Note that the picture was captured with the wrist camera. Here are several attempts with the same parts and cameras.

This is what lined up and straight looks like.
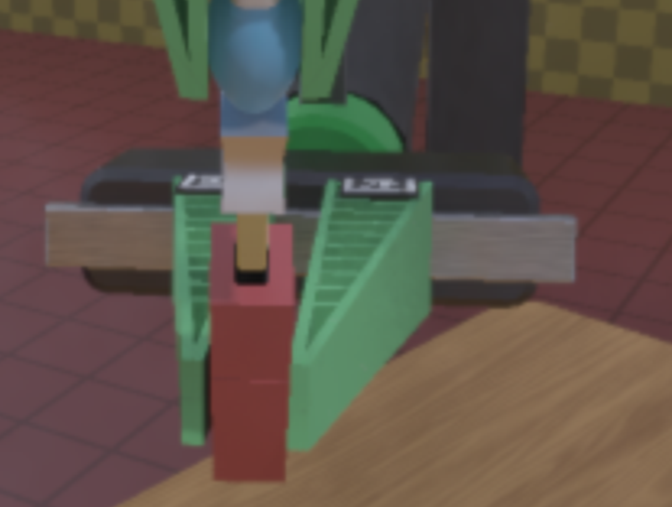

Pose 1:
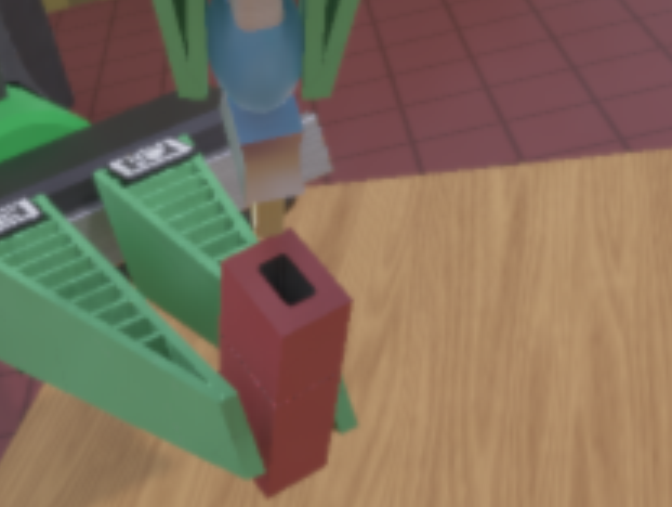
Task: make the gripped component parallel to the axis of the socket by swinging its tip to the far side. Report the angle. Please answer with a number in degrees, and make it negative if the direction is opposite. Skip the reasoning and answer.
-8
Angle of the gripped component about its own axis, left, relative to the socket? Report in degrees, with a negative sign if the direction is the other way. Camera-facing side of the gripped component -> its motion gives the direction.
21
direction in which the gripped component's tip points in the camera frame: [0.10, 0.56, 0.82]
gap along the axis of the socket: 0.0008 m

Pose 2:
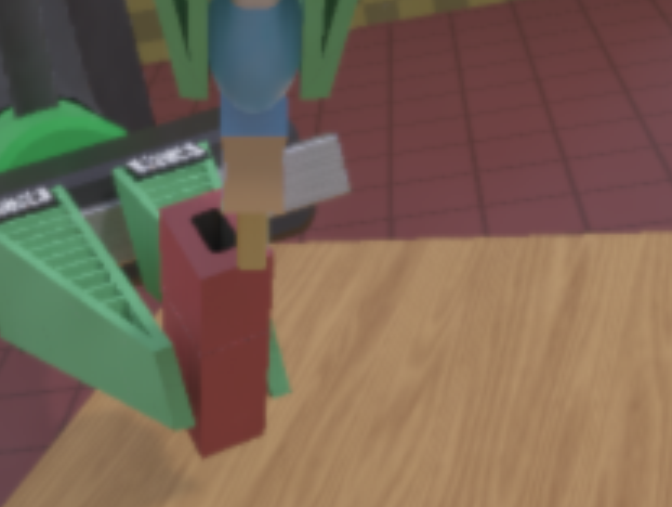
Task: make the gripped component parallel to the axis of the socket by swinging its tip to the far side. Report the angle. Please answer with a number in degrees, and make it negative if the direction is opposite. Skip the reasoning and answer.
-1
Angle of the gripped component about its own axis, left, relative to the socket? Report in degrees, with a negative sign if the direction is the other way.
26
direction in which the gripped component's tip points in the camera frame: [0.05, 0.70, 0.71]
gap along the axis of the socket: 0.0028 m

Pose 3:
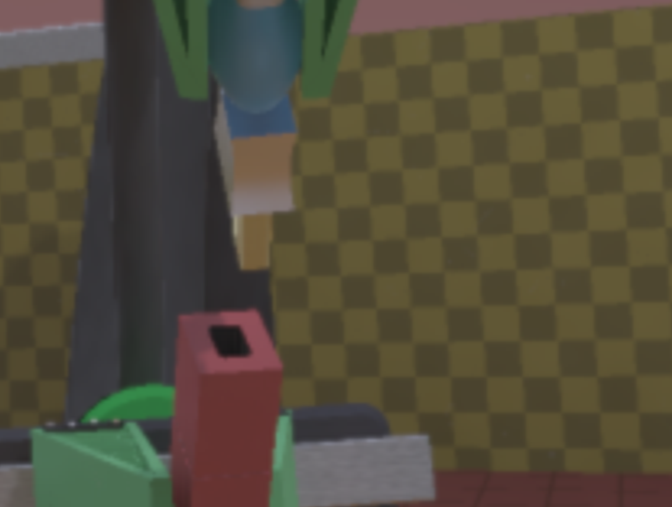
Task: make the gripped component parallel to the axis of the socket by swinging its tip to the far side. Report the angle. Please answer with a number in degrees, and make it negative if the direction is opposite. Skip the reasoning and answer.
-21
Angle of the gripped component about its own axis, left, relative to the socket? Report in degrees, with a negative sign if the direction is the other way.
5
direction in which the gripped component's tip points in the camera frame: [0.05, 0.70, 0.71]
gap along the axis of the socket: 0.0120 m

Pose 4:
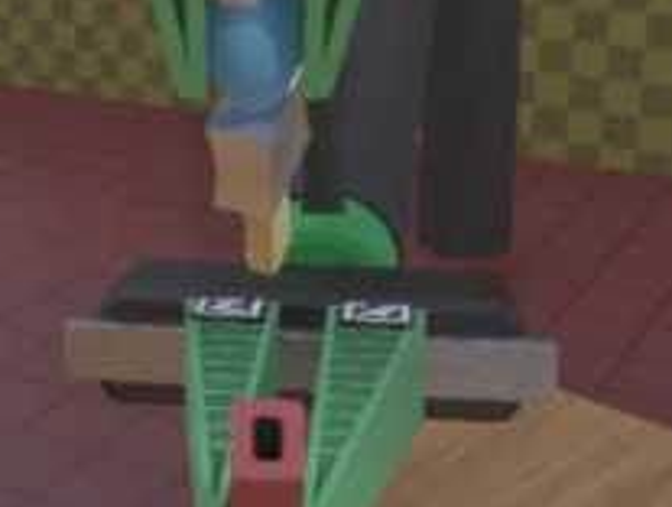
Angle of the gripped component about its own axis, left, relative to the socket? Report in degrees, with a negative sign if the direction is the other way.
19
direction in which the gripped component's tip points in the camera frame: [0.11, 0.71, 0.69]
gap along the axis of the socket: 0.0399 m

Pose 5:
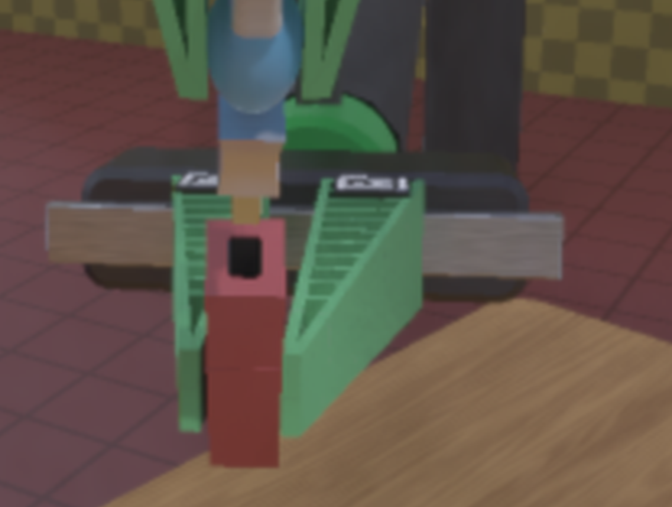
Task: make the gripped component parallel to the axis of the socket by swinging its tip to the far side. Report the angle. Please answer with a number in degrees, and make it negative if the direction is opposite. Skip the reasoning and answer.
-14
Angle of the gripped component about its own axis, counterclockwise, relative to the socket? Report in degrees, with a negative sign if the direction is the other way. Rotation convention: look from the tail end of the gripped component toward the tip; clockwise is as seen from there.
0
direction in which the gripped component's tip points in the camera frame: [0.03, 0.51, 0.86]
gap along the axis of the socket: 0.0094 m

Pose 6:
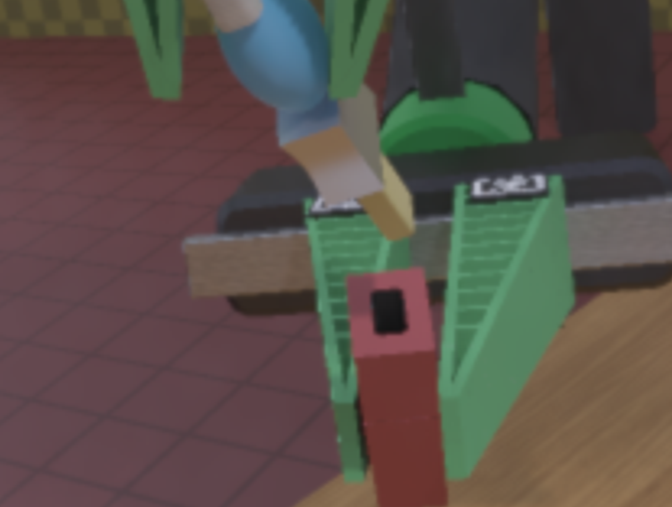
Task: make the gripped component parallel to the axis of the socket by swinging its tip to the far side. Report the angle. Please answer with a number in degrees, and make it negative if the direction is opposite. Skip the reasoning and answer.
-3
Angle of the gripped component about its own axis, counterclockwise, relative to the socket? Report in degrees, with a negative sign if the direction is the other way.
-1
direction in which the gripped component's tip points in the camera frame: [0.50, 0.57, 0.65]
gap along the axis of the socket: 0.0171 m
